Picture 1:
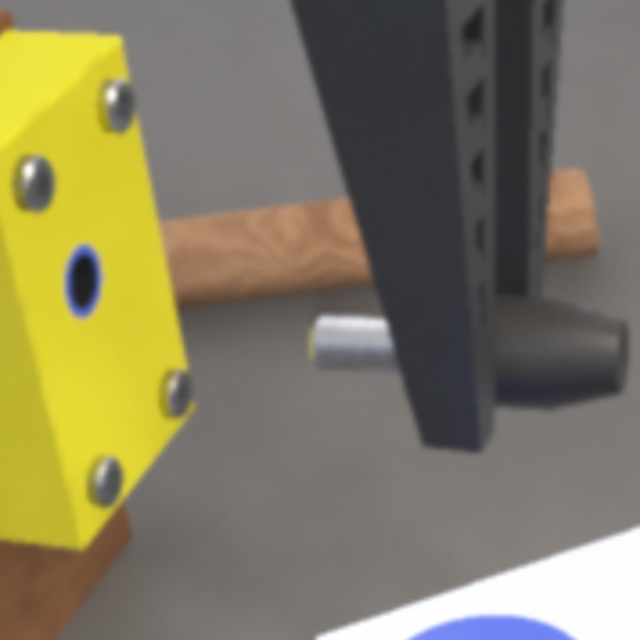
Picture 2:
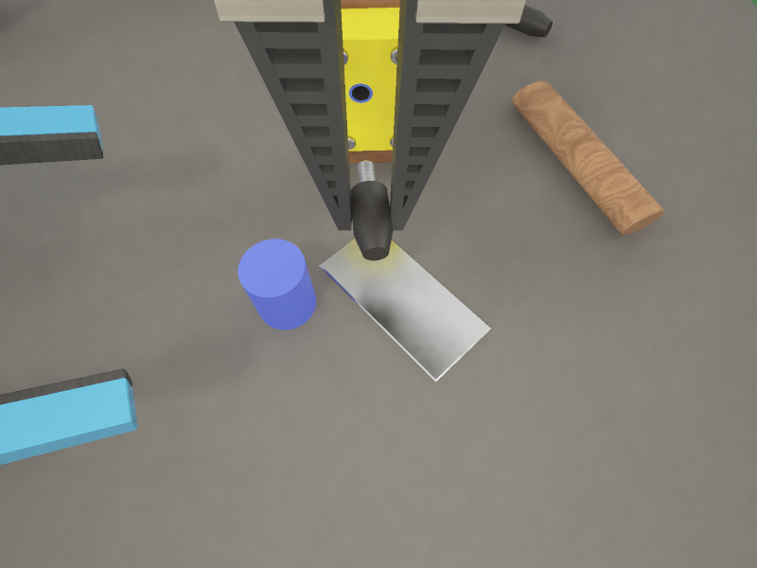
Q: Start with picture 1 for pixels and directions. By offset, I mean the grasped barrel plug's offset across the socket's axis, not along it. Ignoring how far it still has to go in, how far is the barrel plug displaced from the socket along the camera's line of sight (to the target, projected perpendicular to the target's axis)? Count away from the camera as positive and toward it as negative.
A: +4.2 mm
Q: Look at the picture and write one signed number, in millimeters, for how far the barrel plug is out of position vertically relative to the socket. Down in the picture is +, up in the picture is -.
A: +4.2 mm
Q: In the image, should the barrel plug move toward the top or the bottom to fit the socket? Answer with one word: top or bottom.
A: top
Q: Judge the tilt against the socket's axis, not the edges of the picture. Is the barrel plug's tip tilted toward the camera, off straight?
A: Yes.
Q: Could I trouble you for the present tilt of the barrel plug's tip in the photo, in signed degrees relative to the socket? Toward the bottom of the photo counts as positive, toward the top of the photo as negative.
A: +2°
